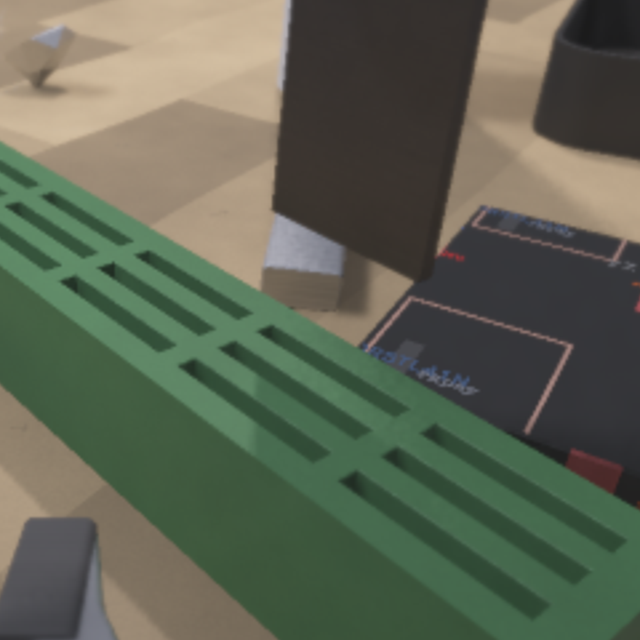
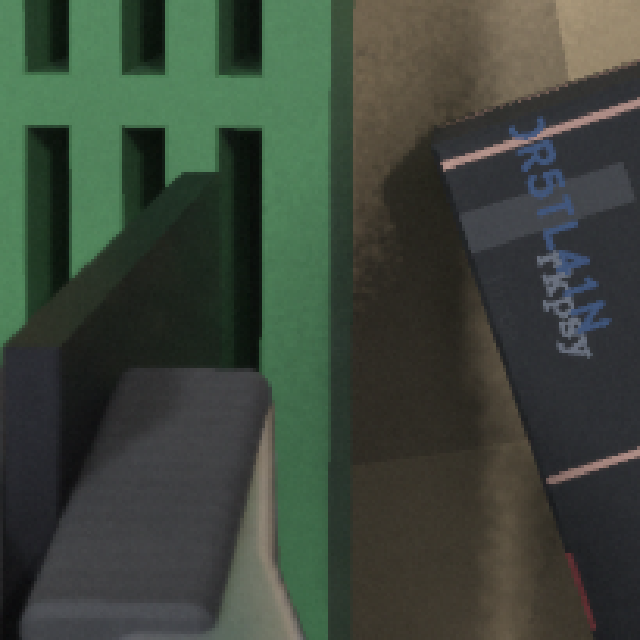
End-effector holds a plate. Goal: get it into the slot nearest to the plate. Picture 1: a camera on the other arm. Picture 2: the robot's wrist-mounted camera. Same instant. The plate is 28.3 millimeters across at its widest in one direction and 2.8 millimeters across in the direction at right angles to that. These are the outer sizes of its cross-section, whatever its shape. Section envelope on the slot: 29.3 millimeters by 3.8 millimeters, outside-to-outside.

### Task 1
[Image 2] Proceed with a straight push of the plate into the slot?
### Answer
Yes. It's lined up and straight, so push it straight in.
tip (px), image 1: (346, 243)
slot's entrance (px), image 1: (329, 367)
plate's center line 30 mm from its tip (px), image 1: (377, 30)
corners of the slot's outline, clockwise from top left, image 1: (256, 331), (273, 324), (411, 407), (394, 417)
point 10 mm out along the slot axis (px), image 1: (337, 312)
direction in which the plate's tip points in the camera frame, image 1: [-0.02, 0.84, 0.55]
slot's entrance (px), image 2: (239, 294)
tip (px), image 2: (202, 352)
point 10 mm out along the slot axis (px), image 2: (224, 319)
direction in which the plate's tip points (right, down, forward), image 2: [0.01, -0.06, 1.00]
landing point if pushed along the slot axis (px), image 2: (237, 293)
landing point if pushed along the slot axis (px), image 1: (328, 367)
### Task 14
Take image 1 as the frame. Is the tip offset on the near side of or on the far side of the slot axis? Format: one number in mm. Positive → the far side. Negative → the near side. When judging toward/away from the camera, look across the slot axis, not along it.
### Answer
-0.1
